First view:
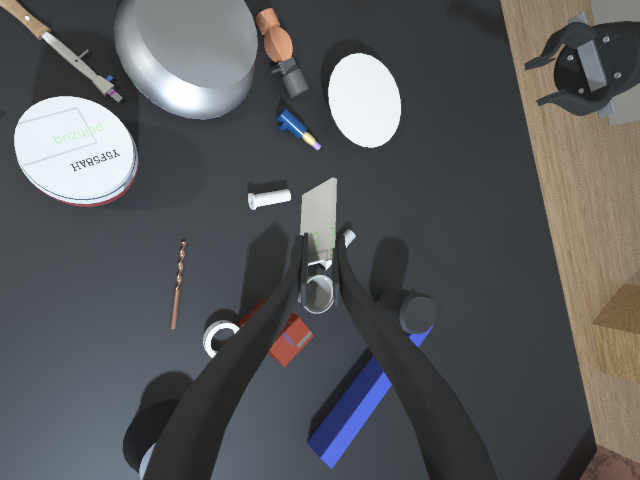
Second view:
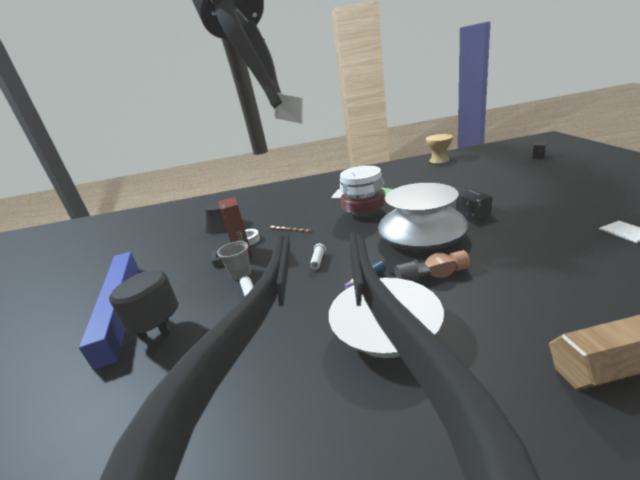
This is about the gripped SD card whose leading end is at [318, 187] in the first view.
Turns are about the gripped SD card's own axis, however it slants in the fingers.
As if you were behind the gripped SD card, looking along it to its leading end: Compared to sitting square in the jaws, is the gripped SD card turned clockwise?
Yes
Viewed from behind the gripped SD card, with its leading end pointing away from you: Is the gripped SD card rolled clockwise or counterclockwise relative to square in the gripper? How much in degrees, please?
Clockwise, 32 degrees
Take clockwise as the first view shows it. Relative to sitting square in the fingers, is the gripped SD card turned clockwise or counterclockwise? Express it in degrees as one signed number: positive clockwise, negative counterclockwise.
+32
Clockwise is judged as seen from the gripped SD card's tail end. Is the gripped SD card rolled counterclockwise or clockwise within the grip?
Clockwise
